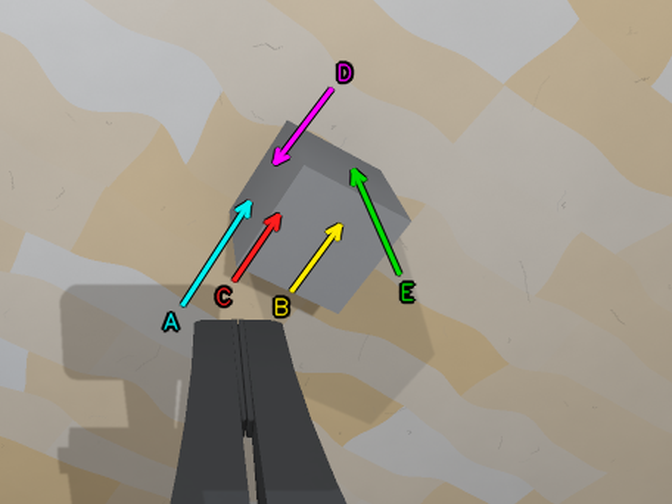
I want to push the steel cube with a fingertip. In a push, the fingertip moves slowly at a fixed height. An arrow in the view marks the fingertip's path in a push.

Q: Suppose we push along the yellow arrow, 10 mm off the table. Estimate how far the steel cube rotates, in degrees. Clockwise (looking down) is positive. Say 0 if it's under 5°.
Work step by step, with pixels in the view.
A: The push goes from [292, 290] to [339, 225].
In the view, it goes mostly up.
The center of mass is at [312, 215]. Projected to the push's height, it's at [307, 200].
The push's line passes right of the center of mass.
Pushing up, right of the center of mass, turns it counterclockwise.
Answer: -29
